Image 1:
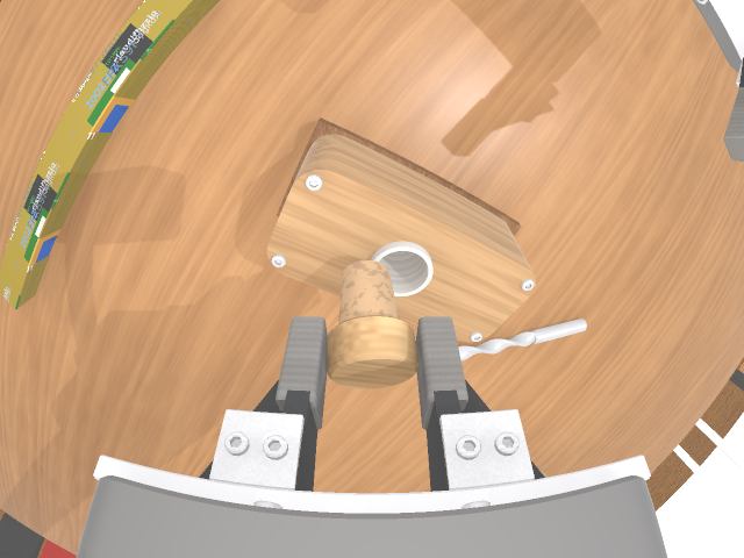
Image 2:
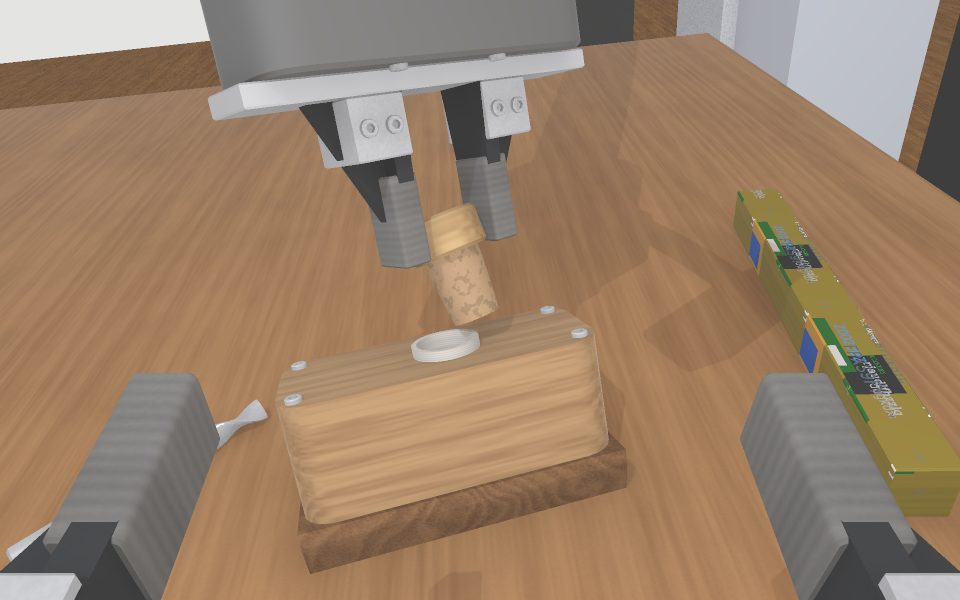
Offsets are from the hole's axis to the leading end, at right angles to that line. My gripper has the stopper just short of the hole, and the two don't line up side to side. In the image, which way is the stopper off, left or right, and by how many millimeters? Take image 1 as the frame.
Left, 11.7 mm
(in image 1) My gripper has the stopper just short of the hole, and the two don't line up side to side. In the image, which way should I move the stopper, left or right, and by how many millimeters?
Right, 11.7 mm
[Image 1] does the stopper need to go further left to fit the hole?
no
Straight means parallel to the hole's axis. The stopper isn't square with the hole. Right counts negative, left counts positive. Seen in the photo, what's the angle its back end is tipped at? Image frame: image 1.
-3.5°
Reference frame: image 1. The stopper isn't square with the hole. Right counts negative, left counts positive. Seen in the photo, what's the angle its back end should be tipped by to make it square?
3.5°
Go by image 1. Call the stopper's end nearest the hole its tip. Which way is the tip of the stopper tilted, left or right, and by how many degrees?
Left, 3.5 degrees
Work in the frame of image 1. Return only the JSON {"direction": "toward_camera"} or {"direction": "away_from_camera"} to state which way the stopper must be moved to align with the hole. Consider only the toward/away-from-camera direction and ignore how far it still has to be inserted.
{"direction": "away_from_camera"}
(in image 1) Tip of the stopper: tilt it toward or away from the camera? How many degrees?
Away, 15.2°
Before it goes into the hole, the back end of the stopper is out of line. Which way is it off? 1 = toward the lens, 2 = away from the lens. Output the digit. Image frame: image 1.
2
